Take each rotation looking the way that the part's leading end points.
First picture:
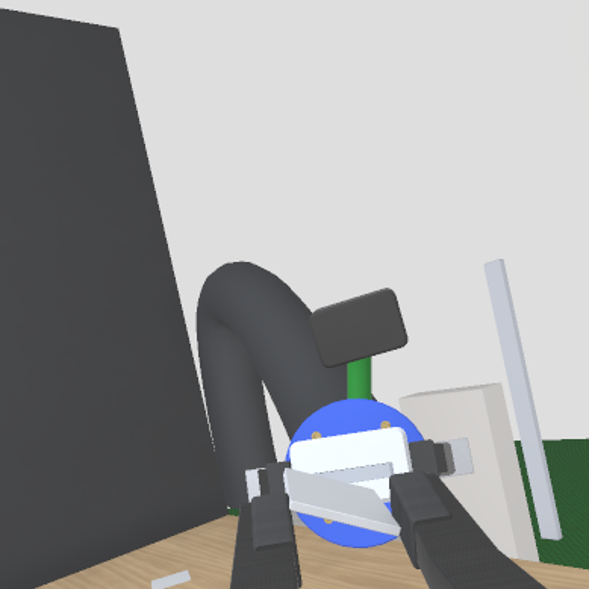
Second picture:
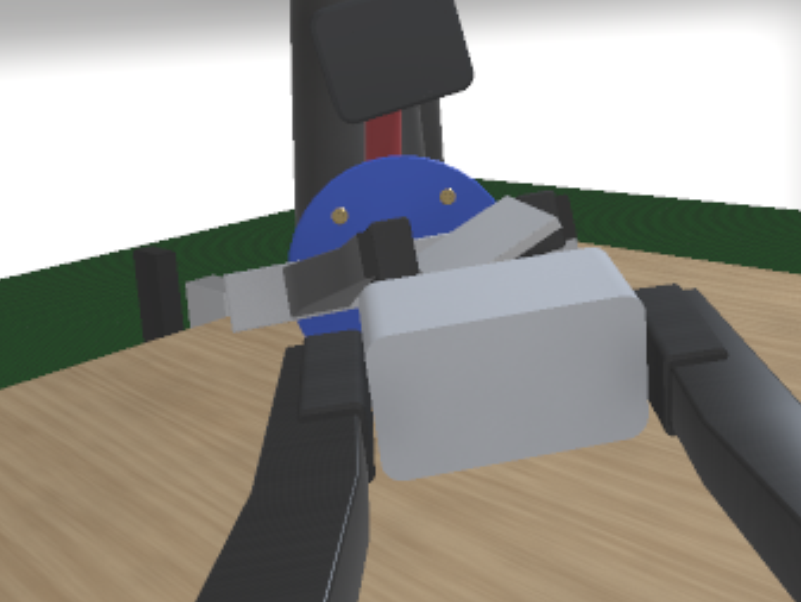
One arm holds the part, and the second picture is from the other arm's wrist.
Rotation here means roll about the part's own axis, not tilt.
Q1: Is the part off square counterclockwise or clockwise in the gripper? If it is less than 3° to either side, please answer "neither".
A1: Clockwise
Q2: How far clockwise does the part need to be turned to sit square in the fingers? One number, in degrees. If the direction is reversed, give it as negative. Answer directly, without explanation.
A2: -23
